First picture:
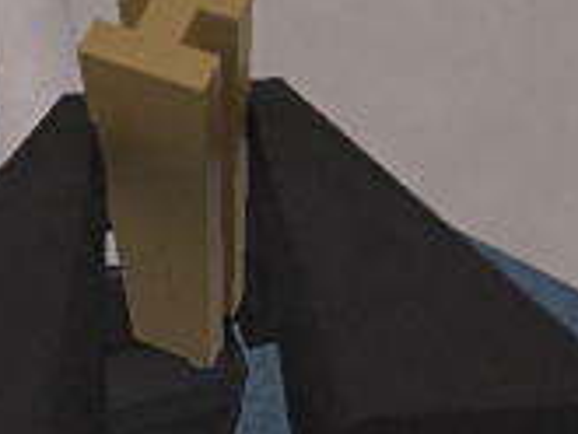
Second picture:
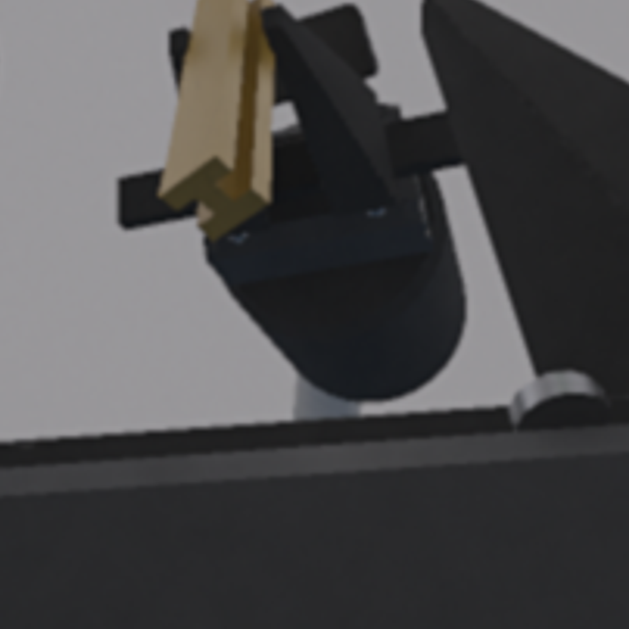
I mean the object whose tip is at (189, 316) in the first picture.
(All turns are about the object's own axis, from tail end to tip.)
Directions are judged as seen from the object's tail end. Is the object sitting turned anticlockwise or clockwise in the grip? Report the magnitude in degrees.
clockwise, 26.5°

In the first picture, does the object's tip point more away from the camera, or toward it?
away

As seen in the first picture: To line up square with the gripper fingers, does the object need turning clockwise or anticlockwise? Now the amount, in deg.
anticlockwise, 26.5°
